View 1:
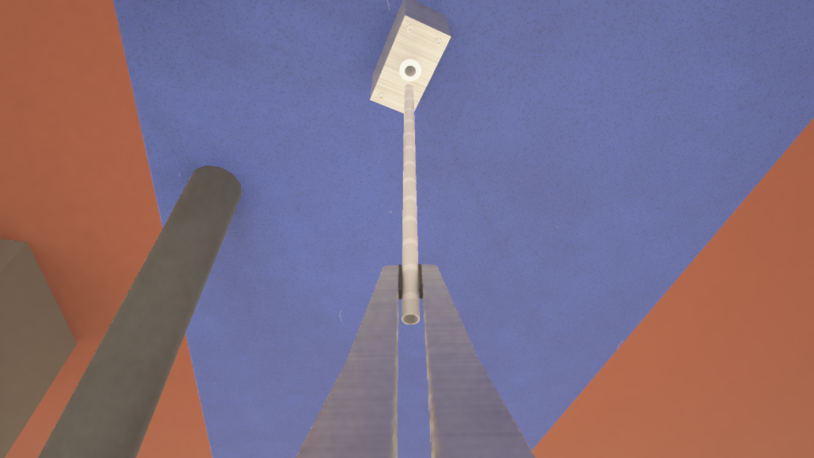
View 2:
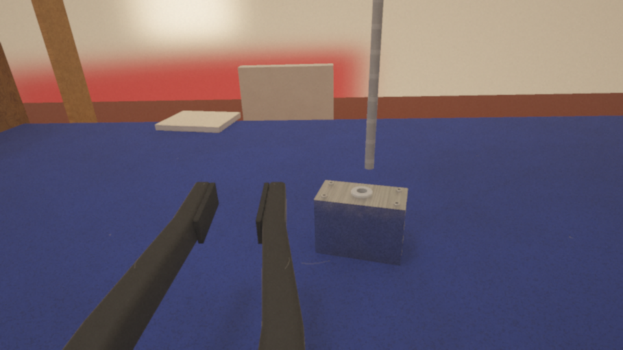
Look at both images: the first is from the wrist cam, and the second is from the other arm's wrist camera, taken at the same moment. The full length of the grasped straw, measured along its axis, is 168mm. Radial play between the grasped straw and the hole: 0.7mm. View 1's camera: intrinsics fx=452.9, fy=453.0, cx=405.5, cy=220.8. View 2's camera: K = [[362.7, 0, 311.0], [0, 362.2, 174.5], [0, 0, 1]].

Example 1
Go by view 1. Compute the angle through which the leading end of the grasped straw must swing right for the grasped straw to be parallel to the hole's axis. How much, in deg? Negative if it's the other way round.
-1
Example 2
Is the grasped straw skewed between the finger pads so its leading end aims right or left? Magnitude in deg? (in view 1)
Right, 1°
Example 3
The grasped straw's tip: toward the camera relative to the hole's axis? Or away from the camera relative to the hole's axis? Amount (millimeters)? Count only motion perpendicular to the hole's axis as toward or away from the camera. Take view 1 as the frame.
Away, 4 mm
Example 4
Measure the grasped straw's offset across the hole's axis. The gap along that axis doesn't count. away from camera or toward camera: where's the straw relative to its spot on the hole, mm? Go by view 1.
away from camera, 4 mm
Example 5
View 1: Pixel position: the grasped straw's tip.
(408, 88)
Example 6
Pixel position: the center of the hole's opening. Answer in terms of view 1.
(410, 71)
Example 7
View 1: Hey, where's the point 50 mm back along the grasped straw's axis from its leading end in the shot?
(409, 130)
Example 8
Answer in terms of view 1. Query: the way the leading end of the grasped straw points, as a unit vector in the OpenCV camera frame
[0.00, -0.66, 0.75]
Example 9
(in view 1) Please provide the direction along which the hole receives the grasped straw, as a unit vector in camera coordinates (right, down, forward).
[-0.01, -0.65, 0.76]
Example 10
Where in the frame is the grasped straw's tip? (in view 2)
(369, 167)
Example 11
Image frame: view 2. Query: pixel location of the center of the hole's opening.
(361, 190)
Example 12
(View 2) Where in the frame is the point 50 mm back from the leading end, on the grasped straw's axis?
(373, 88)
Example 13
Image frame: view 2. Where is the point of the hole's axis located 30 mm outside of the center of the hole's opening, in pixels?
(363, 147)
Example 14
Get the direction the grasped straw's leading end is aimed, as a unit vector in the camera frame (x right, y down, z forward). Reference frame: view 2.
[0.02, 0.91, 0.42]
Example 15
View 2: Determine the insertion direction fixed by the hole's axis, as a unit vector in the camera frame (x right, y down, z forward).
[0.03, 0.91, 0.42]
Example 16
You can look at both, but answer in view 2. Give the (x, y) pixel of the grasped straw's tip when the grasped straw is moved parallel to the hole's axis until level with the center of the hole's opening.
(368, 190)
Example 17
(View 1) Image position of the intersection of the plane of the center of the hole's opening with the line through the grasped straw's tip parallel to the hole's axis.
(408, 77)
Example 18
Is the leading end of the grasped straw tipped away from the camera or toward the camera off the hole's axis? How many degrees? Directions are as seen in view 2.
0°
